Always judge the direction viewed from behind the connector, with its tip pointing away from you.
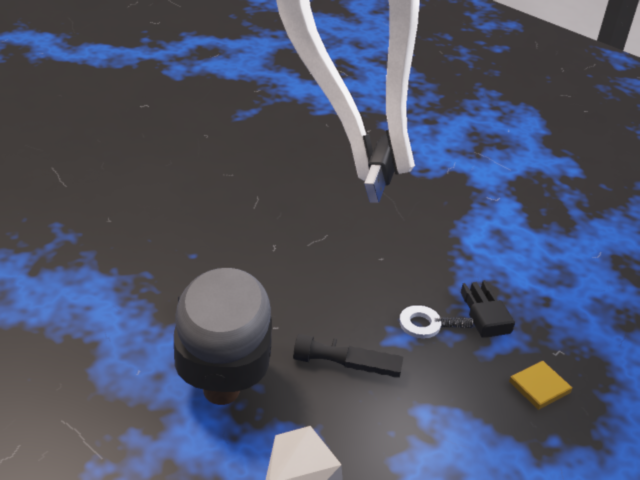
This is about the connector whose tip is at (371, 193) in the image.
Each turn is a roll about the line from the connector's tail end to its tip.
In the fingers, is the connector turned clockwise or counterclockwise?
Counterclockwise
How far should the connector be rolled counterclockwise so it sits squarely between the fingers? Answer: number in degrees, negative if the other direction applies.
-13
